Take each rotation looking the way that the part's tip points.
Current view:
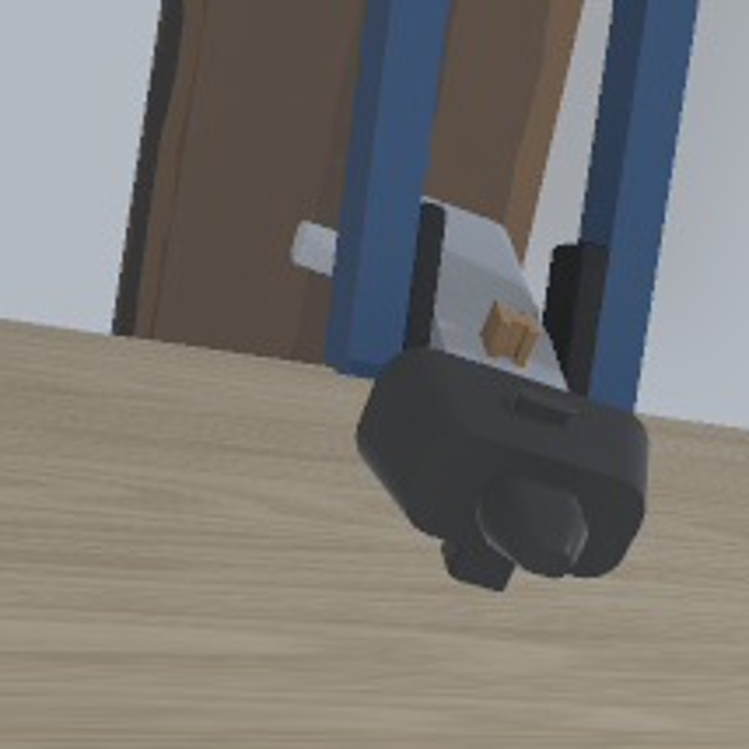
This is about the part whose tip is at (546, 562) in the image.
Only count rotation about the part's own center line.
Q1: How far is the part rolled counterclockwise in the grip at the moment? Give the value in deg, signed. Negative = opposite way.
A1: 6
